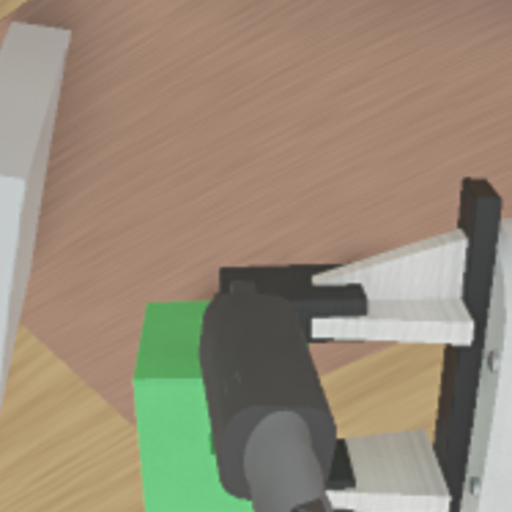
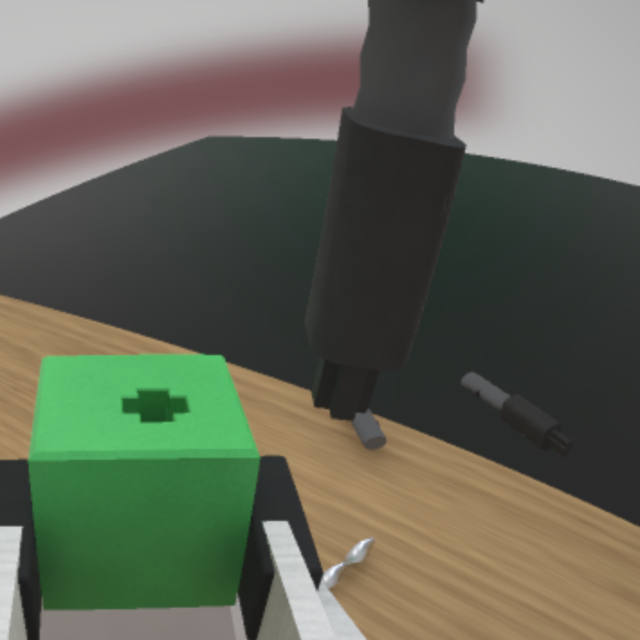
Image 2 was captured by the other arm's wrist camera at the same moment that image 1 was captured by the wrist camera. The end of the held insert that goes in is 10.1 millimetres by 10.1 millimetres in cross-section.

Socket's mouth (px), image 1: (237, 444)
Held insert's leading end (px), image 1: (239, 303)
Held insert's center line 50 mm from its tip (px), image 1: (275, 447)
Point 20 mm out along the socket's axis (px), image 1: (237, 503)
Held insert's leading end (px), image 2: (338, 403)
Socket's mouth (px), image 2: (155, 404)
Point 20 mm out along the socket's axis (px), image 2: (158, 298)
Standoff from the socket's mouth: 0.08 cm
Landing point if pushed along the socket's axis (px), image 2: (337, 407)
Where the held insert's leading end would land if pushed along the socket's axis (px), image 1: (239, 301)

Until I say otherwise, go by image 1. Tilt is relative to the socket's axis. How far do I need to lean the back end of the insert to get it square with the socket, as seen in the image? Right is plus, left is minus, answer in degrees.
-7°

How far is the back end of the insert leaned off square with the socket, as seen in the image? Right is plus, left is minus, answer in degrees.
7°

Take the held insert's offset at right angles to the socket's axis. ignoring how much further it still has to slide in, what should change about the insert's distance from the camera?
make it farther

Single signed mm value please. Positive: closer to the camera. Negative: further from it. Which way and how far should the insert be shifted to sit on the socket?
-33.7

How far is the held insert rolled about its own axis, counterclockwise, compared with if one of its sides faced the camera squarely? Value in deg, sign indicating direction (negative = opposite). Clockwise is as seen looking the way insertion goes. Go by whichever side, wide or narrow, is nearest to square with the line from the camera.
-20

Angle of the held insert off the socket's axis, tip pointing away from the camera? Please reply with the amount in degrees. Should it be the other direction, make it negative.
1

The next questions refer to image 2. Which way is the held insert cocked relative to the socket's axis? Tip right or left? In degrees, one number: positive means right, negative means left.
-2
